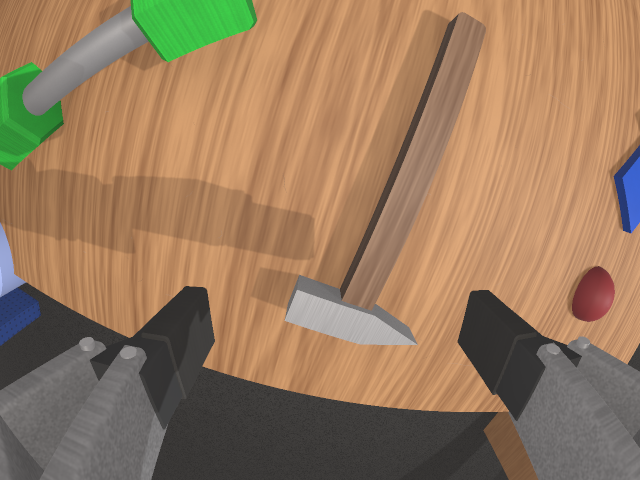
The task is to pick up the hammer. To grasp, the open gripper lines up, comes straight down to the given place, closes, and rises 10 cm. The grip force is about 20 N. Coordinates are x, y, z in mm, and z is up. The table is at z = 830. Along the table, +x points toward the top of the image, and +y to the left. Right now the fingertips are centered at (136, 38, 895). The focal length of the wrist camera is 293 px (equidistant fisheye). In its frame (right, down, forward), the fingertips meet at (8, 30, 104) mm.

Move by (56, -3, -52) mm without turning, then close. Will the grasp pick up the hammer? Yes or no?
No

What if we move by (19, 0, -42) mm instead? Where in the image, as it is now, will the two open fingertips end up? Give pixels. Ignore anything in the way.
(234, 237) and (433, 241)

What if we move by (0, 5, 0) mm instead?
(200, 315) and (453, 318)
